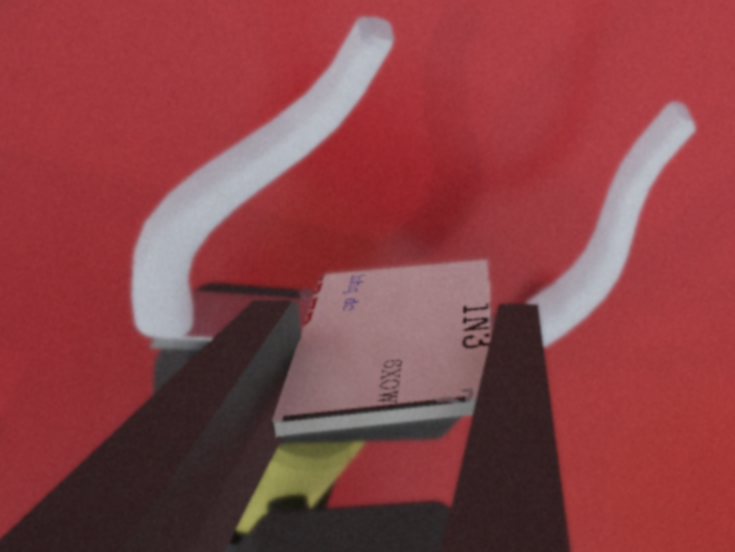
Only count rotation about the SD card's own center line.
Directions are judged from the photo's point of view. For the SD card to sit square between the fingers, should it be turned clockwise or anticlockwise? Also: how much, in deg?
clockwise, 2°
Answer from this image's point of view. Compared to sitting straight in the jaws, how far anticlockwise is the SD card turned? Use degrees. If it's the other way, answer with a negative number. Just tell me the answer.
2
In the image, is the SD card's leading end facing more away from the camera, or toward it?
away
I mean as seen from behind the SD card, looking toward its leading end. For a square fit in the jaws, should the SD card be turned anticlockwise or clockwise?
clockwise
